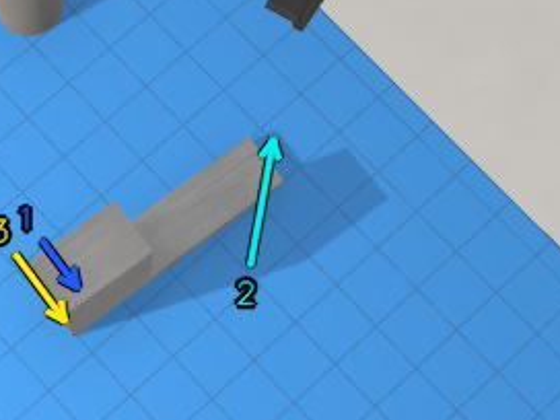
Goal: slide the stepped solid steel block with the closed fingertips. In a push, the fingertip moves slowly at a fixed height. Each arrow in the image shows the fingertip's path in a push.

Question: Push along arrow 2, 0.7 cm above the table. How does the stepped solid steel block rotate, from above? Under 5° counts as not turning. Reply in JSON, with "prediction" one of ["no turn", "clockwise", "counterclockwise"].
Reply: {"prediction": "counterclockwise"}
